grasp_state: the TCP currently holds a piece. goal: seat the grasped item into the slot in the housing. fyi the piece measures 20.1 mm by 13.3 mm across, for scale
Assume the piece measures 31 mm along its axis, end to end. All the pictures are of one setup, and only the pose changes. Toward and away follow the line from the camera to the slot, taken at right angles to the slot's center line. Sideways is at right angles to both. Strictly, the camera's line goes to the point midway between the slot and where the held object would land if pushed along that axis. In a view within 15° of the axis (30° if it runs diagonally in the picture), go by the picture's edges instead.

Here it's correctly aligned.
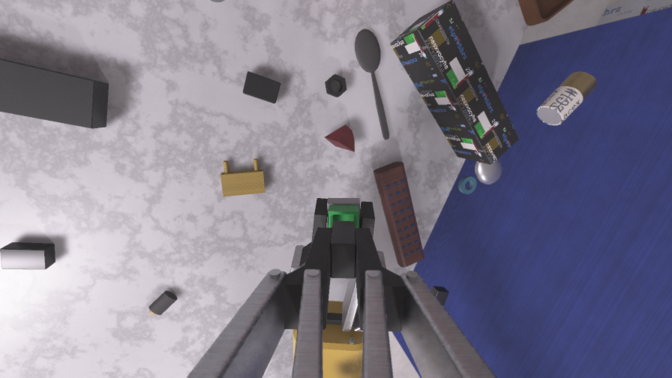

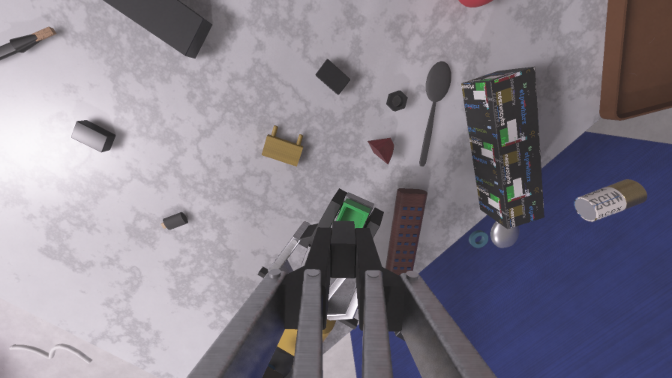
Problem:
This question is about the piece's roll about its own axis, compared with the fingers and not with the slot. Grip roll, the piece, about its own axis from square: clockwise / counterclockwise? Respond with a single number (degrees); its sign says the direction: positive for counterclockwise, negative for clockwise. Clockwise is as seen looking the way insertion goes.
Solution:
0
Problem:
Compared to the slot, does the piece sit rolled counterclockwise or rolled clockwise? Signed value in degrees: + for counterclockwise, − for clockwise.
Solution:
+22
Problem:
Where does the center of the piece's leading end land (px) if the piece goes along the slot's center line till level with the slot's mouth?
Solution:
(350, 220)
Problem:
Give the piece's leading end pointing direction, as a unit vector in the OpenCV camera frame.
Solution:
[0.03, -0.27, 0.96]

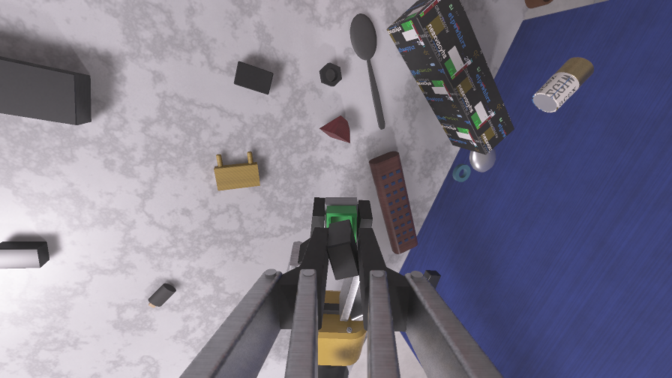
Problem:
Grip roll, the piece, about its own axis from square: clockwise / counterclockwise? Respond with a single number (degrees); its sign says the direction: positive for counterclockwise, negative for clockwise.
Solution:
+15
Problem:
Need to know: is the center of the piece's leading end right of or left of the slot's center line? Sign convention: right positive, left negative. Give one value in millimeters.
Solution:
+0.9
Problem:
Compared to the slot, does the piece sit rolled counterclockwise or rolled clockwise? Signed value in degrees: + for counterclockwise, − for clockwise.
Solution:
+15
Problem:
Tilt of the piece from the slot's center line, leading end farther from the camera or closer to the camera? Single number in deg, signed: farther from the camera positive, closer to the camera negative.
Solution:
+5
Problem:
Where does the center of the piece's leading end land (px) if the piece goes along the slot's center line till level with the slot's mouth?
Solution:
(342, 228)
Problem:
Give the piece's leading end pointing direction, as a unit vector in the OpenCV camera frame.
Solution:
[0.03, -0.27, 0.96]

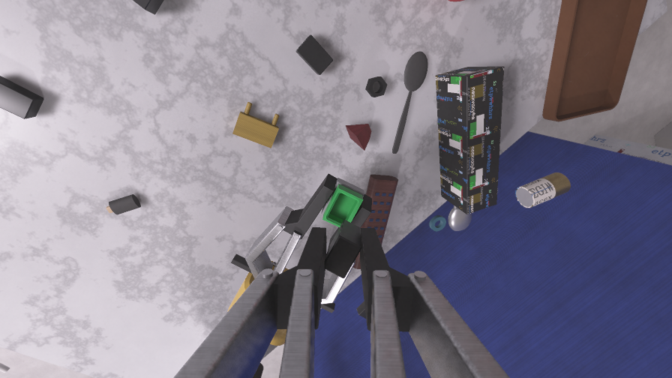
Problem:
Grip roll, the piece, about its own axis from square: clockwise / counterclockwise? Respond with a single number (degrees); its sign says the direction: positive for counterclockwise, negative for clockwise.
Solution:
-27
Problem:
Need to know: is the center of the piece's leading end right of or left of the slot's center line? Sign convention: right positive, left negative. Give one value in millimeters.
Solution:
+2.4
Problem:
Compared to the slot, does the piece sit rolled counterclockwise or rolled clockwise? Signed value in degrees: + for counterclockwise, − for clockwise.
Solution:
-1
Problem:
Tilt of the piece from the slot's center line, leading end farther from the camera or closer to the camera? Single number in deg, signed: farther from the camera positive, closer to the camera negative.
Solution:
+6
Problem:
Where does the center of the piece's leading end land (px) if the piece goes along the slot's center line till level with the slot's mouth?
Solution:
(345, 220)
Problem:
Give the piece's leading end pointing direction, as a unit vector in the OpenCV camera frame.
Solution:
[0.11, -0.16, 0.98]

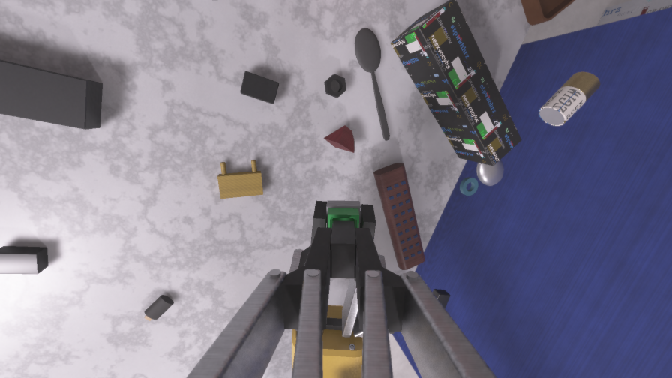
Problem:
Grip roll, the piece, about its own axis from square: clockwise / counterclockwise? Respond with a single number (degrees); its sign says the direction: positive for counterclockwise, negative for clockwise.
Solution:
0
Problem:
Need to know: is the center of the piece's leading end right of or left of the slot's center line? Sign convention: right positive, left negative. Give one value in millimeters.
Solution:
0.0
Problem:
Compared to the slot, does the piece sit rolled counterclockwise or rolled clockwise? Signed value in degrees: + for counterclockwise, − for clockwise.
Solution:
0
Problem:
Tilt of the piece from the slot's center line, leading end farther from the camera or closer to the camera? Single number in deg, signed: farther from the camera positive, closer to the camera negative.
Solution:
0
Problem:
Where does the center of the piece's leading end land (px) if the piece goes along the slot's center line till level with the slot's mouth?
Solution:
(343, 234)
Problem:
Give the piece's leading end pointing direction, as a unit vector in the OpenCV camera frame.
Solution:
[0.03, -0.27, 0.96]

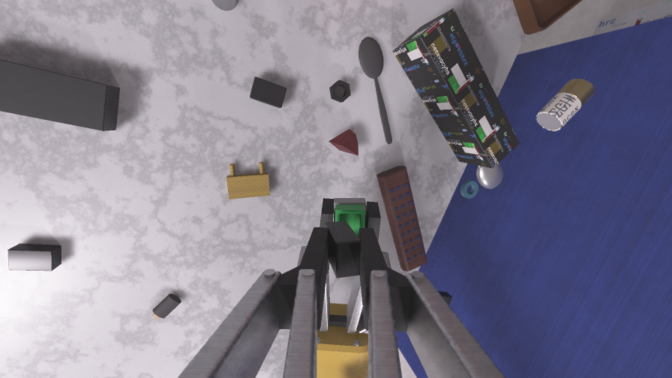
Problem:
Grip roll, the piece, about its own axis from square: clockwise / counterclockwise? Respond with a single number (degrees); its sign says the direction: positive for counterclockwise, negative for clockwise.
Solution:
0
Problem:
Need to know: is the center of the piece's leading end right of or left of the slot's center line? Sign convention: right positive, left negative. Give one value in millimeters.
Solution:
-9.1
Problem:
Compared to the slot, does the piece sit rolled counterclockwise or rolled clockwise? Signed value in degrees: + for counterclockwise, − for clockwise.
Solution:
0
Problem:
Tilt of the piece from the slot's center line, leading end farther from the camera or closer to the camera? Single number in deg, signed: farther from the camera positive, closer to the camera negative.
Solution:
+1
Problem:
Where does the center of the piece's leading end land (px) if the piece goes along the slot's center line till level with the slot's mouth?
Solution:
(336, 229)
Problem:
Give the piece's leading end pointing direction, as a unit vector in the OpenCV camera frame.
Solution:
[-0.22, -0.22, 0.95]

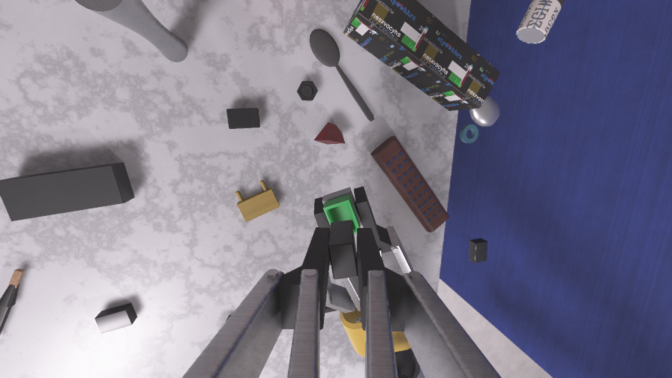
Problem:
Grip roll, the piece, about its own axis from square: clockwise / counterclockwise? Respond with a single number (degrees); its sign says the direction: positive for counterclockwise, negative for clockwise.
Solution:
+9
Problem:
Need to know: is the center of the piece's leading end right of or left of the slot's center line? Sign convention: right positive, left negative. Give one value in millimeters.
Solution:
+1.5
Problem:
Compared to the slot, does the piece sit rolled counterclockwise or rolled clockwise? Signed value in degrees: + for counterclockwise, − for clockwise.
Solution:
-11
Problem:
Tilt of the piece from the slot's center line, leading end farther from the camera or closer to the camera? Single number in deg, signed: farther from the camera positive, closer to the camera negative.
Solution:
+3
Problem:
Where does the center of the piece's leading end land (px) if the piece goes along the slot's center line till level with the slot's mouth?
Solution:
(344, 217)
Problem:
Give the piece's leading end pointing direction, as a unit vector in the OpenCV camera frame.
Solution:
[0.03, -0.27, 0.96]

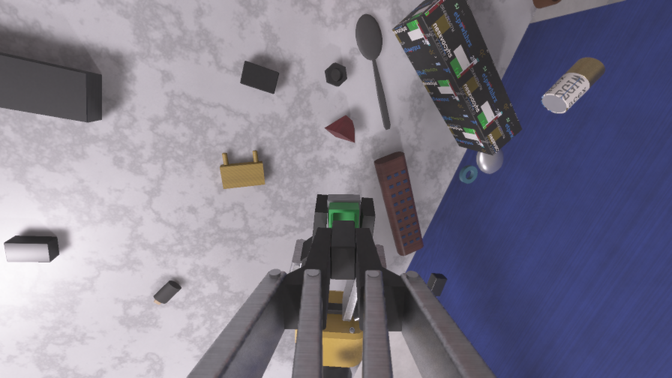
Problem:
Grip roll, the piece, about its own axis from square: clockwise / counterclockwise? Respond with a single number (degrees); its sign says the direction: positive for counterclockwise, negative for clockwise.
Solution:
0
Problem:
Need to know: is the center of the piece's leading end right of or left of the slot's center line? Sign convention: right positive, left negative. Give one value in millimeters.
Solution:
-0.2
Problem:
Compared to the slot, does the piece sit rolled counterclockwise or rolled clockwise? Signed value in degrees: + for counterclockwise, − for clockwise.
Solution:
0
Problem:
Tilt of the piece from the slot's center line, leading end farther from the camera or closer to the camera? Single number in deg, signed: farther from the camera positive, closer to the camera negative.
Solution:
0
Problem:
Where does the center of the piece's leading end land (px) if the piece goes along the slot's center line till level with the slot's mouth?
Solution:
(343, 227)
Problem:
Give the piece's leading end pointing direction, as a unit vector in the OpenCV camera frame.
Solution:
[0.03, -0.34, 0.94]
